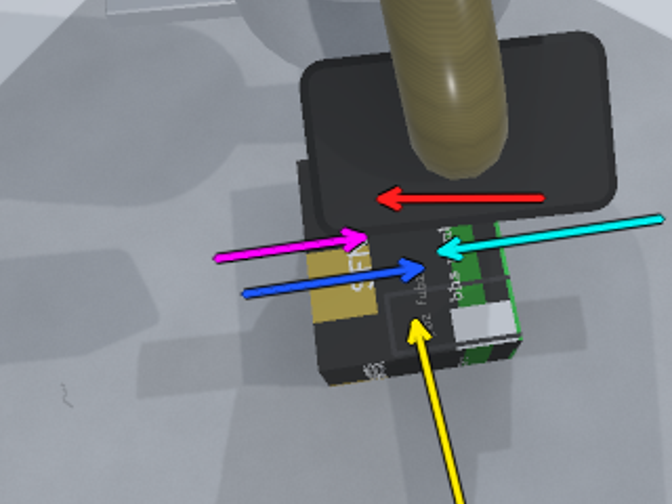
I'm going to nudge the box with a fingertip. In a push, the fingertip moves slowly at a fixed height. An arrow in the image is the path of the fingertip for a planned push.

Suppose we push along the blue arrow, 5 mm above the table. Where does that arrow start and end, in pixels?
From [245, 294] to [420, 268]

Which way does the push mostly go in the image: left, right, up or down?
right

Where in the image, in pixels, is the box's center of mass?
[405, 260]

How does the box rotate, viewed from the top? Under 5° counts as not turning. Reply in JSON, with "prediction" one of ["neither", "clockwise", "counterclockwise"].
{"prediction": "neither"}
